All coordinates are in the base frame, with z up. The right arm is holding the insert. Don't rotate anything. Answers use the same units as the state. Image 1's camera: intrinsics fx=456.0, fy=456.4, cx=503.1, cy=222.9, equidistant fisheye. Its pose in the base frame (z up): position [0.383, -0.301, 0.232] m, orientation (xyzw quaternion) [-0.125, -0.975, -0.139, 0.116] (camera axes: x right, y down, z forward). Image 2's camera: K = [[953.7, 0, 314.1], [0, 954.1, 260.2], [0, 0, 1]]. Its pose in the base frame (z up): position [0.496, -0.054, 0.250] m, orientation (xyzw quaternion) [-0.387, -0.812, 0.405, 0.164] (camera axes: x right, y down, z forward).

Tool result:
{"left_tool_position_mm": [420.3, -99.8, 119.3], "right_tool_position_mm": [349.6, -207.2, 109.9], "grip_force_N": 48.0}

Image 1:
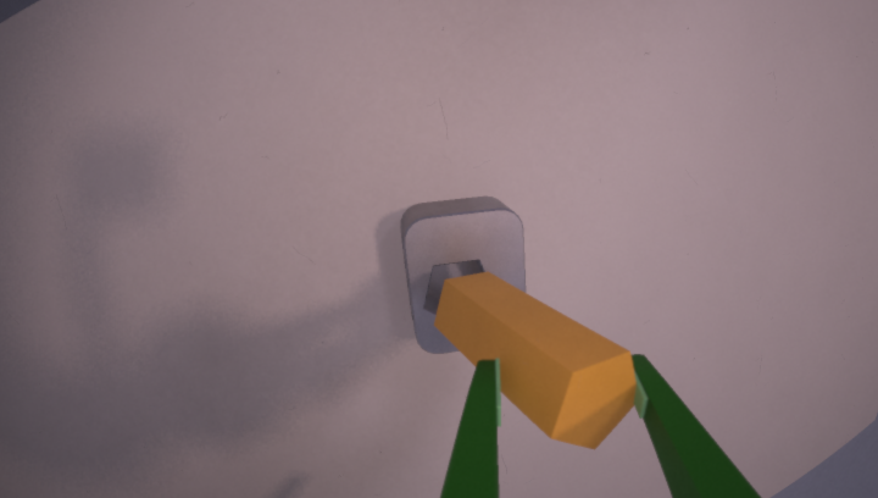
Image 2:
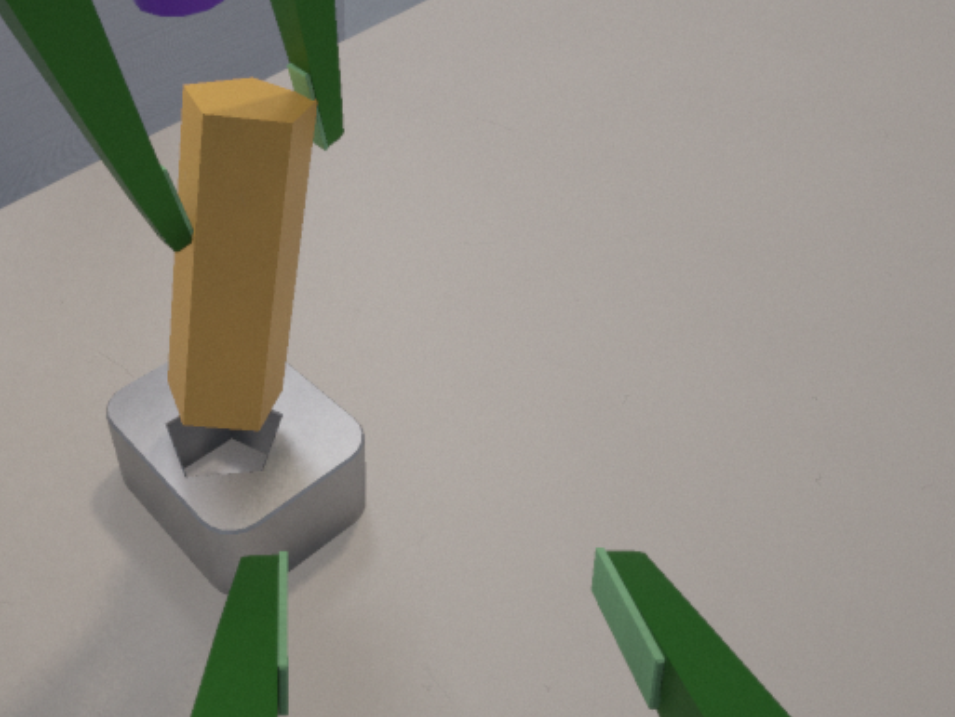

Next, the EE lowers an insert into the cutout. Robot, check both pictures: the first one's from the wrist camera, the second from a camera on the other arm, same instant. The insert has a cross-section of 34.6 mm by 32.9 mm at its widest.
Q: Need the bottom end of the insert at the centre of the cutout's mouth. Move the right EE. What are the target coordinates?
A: [351.0, -208.1, 94.6]
